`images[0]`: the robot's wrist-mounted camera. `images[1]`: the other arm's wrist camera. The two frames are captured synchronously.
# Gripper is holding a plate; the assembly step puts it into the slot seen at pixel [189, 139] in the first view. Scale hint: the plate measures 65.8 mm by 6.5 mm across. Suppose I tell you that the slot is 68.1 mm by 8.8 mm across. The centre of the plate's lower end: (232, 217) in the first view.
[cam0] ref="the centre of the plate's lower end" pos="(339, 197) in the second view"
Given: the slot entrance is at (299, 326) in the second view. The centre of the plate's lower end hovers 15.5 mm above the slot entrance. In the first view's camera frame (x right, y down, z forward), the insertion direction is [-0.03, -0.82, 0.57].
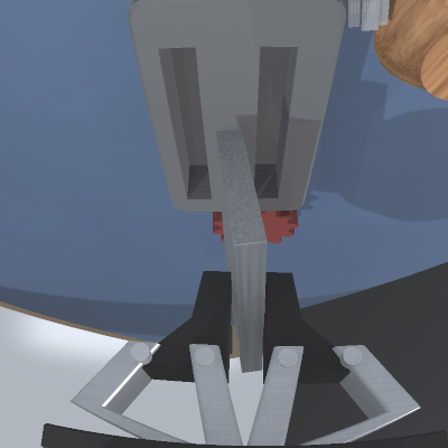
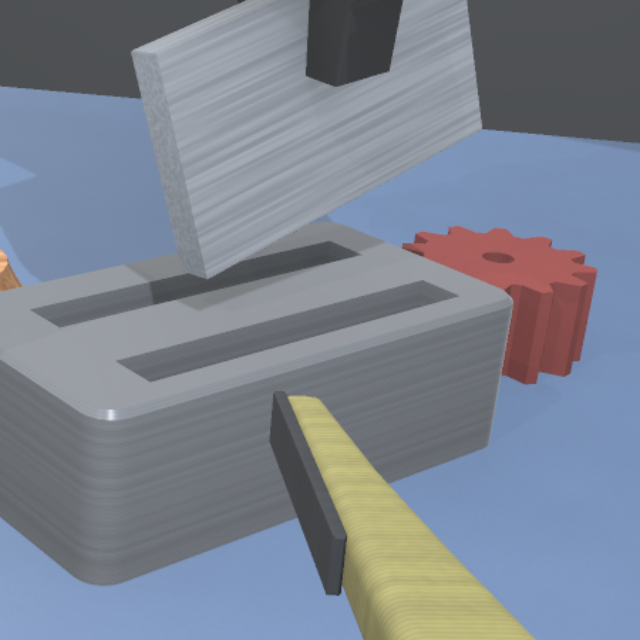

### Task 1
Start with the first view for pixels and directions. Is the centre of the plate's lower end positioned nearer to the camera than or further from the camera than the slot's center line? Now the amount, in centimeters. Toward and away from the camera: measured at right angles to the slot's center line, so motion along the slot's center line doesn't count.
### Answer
1.8 cm further

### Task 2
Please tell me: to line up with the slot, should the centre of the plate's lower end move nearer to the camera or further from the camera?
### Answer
Nearer

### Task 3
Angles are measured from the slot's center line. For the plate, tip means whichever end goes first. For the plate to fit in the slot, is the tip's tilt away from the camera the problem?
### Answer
Yes

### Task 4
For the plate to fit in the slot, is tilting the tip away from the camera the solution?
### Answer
No

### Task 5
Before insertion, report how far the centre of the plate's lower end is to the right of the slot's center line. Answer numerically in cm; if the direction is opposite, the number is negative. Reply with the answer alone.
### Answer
1.4

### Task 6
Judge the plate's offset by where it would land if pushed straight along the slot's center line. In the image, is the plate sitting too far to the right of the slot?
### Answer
Yes
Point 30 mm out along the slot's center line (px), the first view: (183, 232)
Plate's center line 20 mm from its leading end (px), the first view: (241, 269)
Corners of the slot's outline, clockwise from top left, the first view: (158, 48), (195, 47), (211, 199), (187, 199)
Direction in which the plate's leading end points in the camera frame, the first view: [-0.16, -0.65, 0.75]
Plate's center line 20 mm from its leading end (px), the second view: (320, 86)
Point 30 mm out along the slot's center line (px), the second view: (318, 147)
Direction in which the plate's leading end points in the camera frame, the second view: [0.23, 0.86, 0.46]
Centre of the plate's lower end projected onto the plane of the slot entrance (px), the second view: (330, 281)
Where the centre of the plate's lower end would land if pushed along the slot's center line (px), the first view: (232, 175)

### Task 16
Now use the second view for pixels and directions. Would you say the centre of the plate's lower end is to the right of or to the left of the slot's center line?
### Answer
Right

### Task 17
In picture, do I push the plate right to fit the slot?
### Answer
No
